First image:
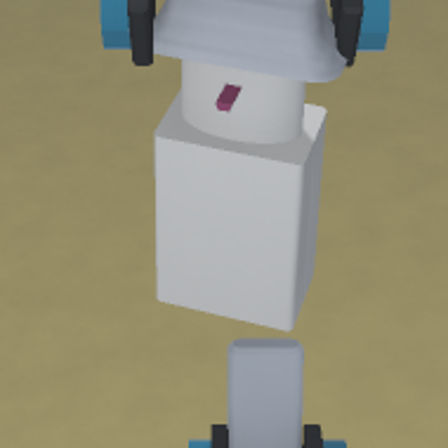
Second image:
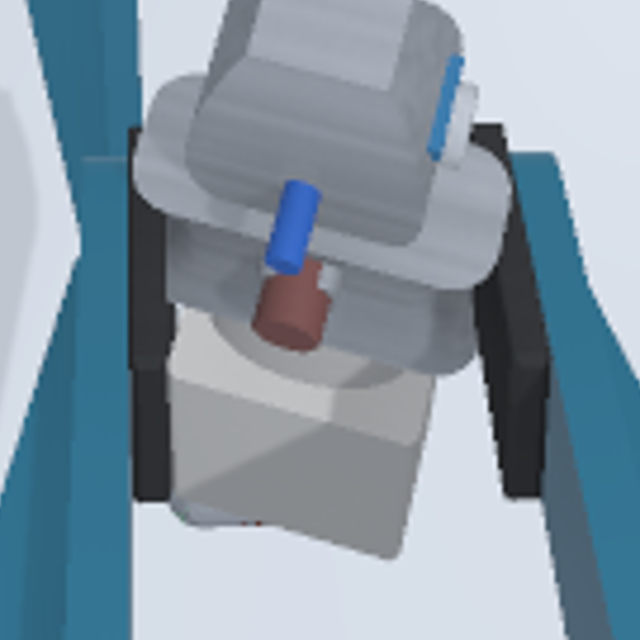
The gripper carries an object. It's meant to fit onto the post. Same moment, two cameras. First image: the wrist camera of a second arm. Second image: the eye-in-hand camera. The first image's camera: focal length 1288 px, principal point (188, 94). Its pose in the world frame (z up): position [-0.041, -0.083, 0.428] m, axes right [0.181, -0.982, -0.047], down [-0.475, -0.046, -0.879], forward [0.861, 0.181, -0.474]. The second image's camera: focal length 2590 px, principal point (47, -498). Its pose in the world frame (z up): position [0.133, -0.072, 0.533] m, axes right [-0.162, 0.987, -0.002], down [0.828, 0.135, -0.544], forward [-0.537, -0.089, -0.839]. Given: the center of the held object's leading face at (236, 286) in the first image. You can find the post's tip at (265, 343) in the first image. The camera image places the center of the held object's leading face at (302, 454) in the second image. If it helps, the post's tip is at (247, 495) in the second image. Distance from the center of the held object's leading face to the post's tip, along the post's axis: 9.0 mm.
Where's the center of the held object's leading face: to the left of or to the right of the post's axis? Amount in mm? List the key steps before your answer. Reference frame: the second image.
Leading end at (302, 454), post at (247, 495)
Gap along the axis ≈ 9.0 mm
Pushed straight on, it lands at (296, 451)
Its miss has a component of 49.8 px to the right
Scale that way ≈ 12.84 px/mm
Offset = 49.8 / 12.84 = 3.9 mm
So: Right, 3.9 mm

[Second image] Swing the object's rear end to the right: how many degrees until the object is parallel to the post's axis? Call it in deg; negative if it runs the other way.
1

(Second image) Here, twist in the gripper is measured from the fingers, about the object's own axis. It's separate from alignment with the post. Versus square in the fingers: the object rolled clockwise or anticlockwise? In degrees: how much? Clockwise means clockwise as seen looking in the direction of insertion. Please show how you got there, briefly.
Across its leading end, its midline runs from (191, 422) to (414, 488)
Square in the fingers, that would run from (187, 455) to (417, 453)
So it's rolled about 17° clockwise
So: Clockwise, 17°

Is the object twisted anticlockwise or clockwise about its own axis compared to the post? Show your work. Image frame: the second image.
Across its leading end, its midline runs from (191, 422) to (414, 488)
Matched to the post, that would run from (187, 458) to (417, 451)
So it's rolled about 18° clockwise
So: Clockwise

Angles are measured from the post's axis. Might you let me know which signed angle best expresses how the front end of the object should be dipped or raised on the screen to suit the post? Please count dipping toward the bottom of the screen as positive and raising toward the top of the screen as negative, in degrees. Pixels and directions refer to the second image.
-20°

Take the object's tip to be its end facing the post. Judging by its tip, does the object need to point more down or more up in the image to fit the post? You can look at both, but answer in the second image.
up

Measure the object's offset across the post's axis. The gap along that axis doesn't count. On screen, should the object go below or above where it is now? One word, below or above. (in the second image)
below
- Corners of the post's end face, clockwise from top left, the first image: (233, 338), (297, 338), (298, 347), (234, 347)
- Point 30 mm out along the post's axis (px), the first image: (269, 115)
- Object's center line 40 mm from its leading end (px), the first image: (245, 5)
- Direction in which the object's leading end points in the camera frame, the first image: [0.00, 0.83, 0.56]
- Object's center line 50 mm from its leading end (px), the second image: (320, 171)
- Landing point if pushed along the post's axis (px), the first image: (235, 353)
